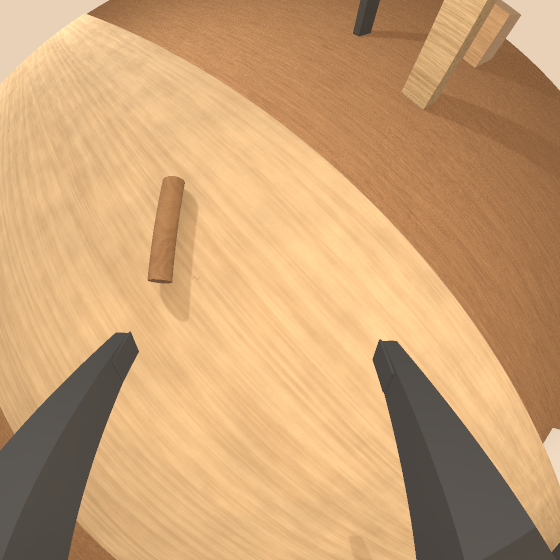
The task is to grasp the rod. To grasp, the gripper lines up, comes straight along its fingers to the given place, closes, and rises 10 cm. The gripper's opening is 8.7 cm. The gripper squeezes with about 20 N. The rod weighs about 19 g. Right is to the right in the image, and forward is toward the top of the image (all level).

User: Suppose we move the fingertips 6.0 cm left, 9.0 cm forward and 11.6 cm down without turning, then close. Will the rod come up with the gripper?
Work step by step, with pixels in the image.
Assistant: Open fingertips: [152, 227] and [247, 224]
Their height above the table: 0.7 cm
Way in: clear.
The fingers overlap it by 2.3 cm from their tips.
Width at the pads: 2.0 cm
Once gripped, the pads press on it head-on.
Weight: about 19 g
Center of mass: [165, 228]
The pads can hold that.
Answer: Yes.
